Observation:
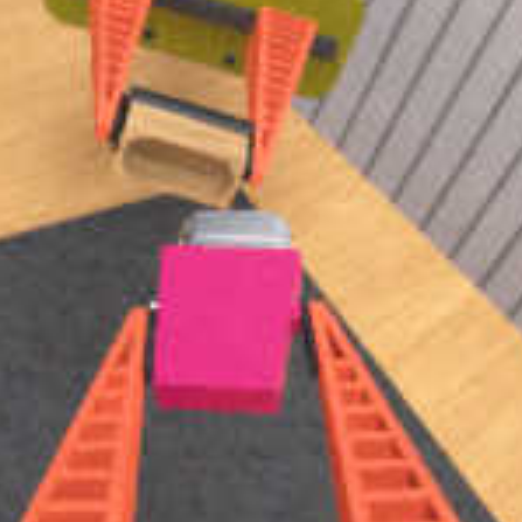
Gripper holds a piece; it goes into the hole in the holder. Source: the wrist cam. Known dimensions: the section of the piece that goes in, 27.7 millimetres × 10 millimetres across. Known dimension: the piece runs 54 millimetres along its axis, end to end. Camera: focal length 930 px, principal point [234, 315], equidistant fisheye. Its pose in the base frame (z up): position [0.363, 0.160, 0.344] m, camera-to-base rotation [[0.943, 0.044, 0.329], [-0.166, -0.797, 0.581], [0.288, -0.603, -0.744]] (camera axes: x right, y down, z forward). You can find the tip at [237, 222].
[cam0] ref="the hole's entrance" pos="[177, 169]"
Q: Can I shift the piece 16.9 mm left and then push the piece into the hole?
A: Not yet. Tilt the piece's tail end 3° right and 12° to the near side, pivoting on its tip. Turn it 20° clockwise, as seen from its tail end. Then make that move, and slide it straight in.
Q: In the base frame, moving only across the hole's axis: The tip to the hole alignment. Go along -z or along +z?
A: -z
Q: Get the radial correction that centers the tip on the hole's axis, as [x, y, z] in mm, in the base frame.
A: [-16.1, 3.5, -3.7]
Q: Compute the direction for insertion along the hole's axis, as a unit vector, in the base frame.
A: [0.25, 0.95, -0.19]
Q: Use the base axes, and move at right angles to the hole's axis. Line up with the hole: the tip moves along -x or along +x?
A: -x
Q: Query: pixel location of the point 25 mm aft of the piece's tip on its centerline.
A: [228, 297]
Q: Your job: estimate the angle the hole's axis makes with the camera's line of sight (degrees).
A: 30°
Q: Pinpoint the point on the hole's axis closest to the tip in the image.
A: [170, 217]
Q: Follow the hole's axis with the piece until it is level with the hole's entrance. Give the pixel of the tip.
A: [239, 173]
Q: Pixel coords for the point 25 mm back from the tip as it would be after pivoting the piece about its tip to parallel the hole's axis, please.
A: [235, 282]
